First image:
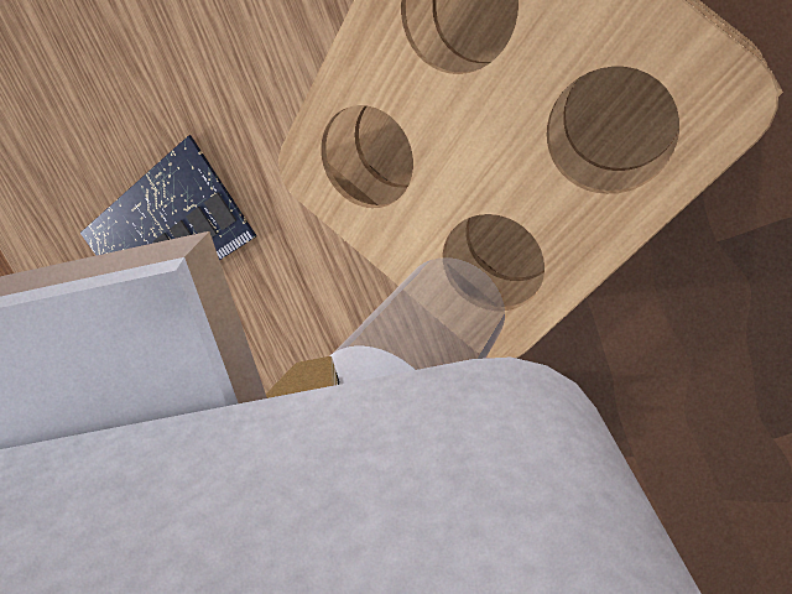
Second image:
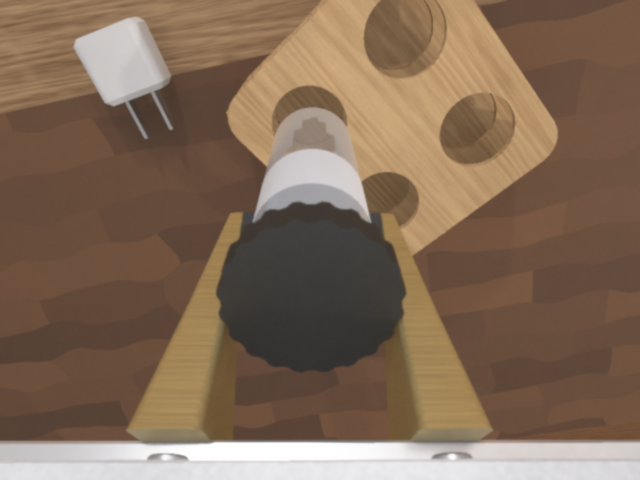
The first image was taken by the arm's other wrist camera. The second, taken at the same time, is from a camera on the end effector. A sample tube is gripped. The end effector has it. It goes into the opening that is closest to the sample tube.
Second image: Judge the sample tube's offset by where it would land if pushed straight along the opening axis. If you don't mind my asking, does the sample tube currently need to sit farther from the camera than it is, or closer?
farther

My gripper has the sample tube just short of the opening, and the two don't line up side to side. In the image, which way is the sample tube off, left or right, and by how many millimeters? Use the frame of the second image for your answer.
Right, 1.3 mm

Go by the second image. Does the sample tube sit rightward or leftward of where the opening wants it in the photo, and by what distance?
Rightward, 1.3 mm
